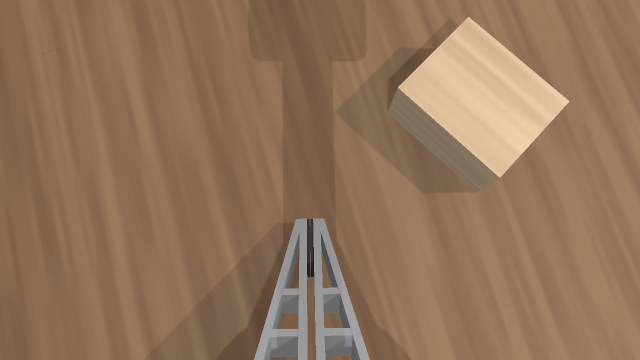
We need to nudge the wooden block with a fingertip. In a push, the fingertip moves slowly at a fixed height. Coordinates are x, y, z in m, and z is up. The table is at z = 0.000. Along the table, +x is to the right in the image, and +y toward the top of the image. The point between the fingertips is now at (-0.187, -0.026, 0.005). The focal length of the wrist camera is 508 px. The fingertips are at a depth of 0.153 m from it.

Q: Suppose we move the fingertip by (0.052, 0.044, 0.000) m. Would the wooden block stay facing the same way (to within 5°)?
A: No.

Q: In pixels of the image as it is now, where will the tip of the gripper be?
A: (473, 89)
